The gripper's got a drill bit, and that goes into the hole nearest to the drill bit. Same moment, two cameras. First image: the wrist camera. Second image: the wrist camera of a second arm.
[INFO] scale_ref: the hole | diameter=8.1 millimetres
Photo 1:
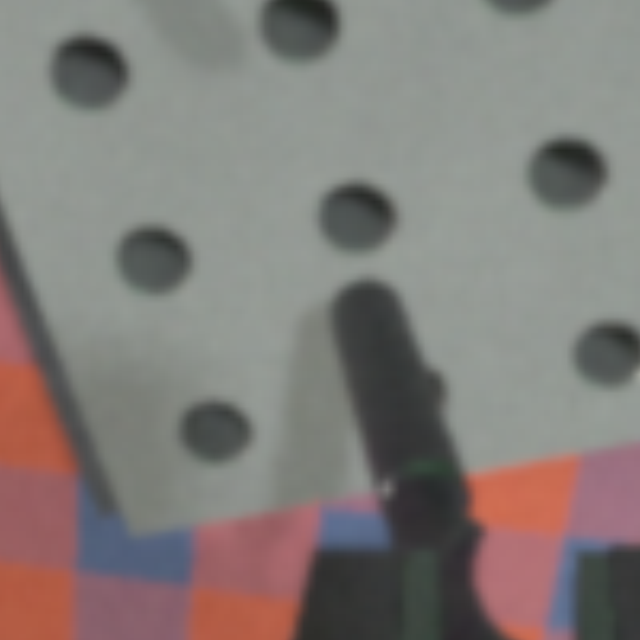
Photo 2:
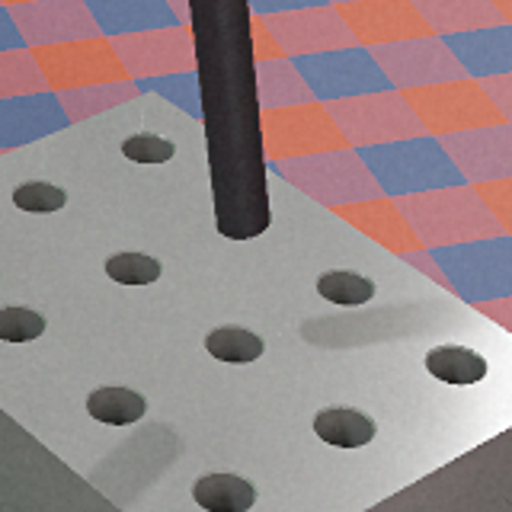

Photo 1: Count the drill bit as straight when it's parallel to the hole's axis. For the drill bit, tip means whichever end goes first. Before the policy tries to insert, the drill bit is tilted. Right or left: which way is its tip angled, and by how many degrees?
Left, 9 degrees

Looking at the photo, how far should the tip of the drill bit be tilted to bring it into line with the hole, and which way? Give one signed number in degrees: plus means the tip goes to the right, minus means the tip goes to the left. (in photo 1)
9°

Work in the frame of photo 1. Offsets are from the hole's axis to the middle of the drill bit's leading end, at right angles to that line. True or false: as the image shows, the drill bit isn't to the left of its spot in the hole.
True

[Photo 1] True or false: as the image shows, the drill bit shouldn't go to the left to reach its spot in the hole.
False

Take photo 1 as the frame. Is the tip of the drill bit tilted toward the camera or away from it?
away

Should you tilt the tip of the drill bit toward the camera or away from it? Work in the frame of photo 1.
toward

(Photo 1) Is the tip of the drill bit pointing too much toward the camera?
No
